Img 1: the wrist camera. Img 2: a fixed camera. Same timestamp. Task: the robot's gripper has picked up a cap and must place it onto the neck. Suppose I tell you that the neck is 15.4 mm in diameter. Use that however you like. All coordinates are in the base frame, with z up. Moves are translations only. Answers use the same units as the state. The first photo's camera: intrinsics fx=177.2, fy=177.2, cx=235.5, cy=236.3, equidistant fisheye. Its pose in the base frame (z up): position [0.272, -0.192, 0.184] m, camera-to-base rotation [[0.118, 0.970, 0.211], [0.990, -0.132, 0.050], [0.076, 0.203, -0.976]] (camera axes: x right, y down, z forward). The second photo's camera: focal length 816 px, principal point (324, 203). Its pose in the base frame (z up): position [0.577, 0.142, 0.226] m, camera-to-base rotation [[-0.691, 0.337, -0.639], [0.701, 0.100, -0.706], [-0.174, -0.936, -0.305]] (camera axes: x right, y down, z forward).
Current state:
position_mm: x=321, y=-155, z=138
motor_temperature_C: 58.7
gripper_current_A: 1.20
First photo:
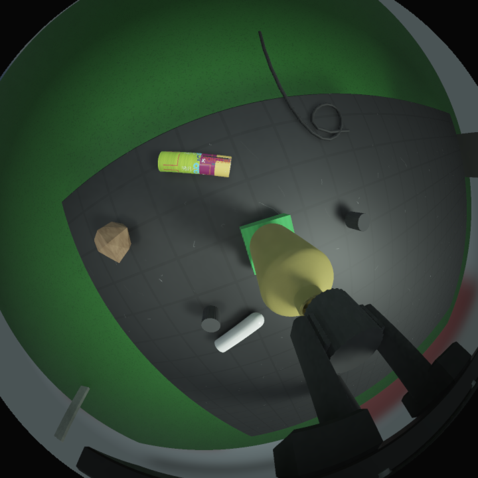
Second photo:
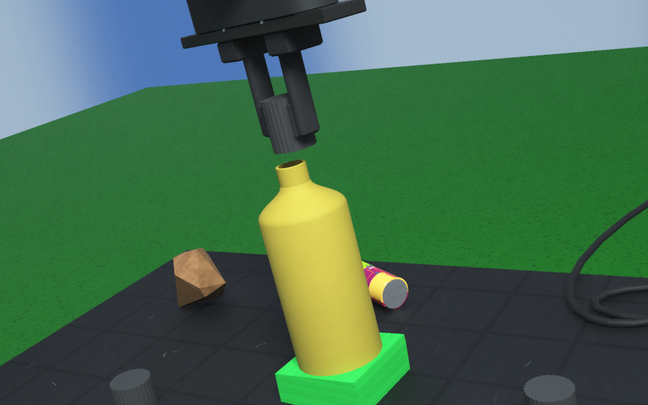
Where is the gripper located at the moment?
x=321, y=-155, z=138
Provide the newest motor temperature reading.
58.7 C
